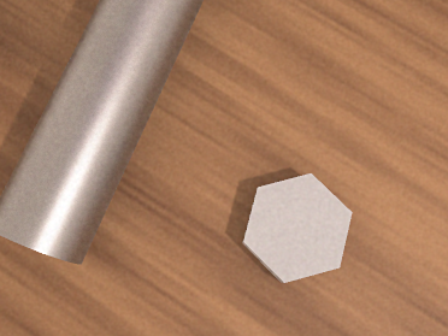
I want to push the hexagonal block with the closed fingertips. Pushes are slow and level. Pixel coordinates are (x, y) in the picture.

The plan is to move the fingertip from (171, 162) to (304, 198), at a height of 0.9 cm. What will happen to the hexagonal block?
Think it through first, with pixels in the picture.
In the picture, it goes mostly right.
The center of mass is at (295, 228).
The push's line passes above the center of mass.
Pushing right, above the center of mass, turns it clockwise.
Answer: It slides, and turns clockwise by about 35° (seen from above).
